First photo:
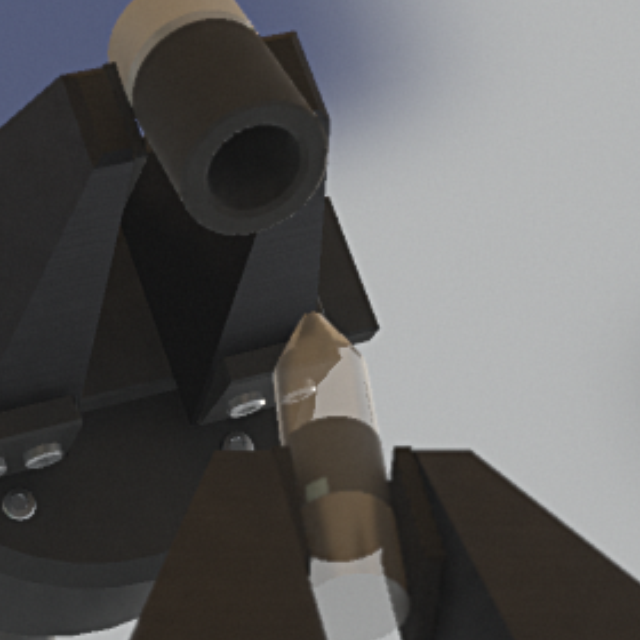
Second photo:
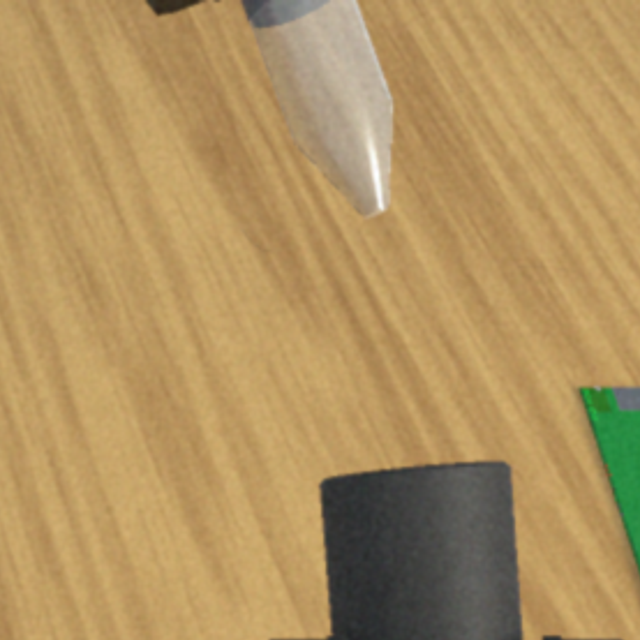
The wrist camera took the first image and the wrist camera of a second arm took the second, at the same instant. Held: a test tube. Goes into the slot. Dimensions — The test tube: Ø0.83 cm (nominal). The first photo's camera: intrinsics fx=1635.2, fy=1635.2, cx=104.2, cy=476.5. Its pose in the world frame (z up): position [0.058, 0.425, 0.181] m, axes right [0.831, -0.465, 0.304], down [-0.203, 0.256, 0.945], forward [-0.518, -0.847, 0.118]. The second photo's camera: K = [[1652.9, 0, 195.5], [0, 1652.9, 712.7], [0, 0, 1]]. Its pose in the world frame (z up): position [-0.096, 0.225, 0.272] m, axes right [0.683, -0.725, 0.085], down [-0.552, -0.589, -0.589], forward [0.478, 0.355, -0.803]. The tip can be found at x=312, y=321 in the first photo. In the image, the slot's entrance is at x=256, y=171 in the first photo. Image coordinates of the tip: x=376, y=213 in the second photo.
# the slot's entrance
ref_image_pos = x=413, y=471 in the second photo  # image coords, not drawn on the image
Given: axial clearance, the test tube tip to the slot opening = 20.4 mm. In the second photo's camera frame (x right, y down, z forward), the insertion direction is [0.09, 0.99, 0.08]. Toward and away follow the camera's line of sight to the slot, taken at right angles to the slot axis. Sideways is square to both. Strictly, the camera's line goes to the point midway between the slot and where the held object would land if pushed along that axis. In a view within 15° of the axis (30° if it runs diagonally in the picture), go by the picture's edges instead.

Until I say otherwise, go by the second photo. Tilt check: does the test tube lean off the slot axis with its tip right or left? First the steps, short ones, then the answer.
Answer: Tip at x=376, y=213
10 mm back along its center line: x=332, y=92
If it were straight, that would be at x=366, y=84
The difference has a component of 34.9 px left
At about 12.74 px/mm, that's 34.9 / 12.74 = 2.7 mm
Its back end leans asin(2.7 / 10) = 16° that way, so its tip points right
=> right

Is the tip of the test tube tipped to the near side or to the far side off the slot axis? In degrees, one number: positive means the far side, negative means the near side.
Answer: +2

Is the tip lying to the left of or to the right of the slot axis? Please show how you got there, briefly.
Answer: Tip at x=376, y=213, slot at x=413, y=471
Gap along the axis ≈ 20.4 mm
Pushed straight in, it lands at x=395, y=470
Its miss has a component of 17.9 px left
Scale that way ≈ 12.39 px/mm
Offset = 17.9 / 12.39 = 1.4 mm
=> left

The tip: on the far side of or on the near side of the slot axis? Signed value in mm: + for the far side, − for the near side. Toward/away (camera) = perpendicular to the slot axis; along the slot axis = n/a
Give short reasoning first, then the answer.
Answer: The second photo: tip at x=376, y=213, slot at x=413, y=471
The first photo: tip at x=312, y=321, slot at x=256, y=171
Let g be the gap along the axis, d the offset away from the second photo's camera, and s the offset to the right in the second photo
s ≈ -1.4 mm
In the second photo it looks 20.5 mm out along the axis: 1.0 g - 0.05 d = 20.5
In the first photo it looks -3.0 mm across the axis (right is positive): 0.62 d + 0.79 s = -3.0
Solving: g = 20.3 mm, d = -3.1 mm
=> -3.1
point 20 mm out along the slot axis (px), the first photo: x=332, y=291
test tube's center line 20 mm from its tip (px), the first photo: x=335, y=473
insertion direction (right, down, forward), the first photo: [-0.28, -0.67, 0.68]
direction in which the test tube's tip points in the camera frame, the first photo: [-0.01, -0.70, 0.71]
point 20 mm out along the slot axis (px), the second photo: x=395, y=223
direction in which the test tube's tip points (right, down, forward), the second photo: [0.36, 0.93, 0.08]
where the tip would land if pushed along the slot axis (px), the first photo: x=237, y=197
